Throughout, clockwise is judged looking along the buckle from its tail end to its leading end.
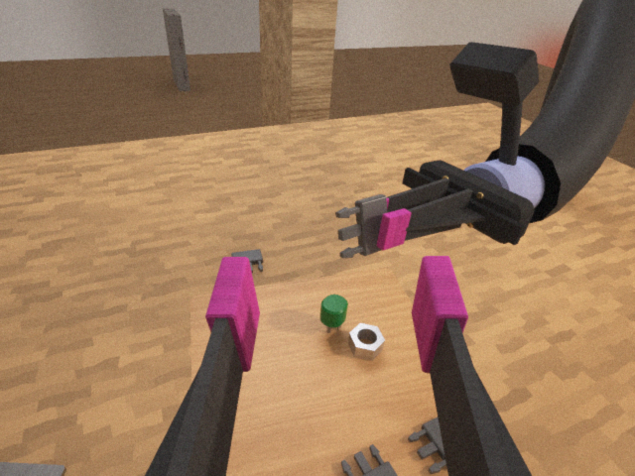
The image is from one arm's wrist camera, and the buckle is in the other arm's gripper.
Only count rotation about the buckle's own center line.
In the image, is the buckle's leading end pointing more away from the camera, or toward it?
toward
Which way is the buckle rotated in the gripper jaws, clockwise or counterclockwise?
clockwise
